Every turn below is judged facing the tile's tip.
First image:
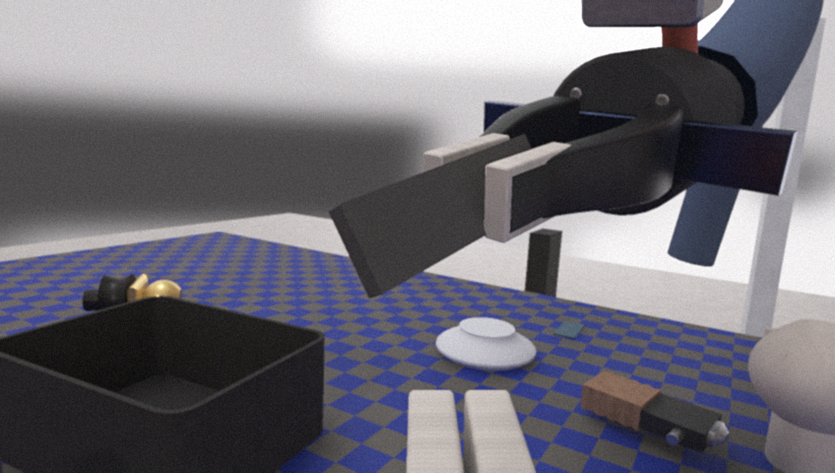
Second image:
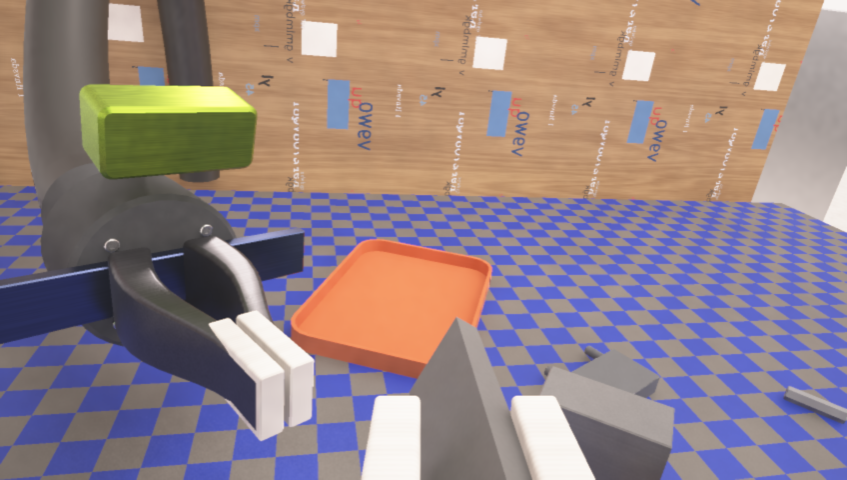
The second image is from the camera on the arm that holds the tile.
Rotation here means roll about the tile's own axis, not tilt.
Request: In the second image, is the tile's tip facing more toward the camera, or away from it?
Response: away
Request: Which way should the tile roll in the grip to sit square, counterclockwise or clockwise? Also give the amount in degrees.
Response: 31° clockwise
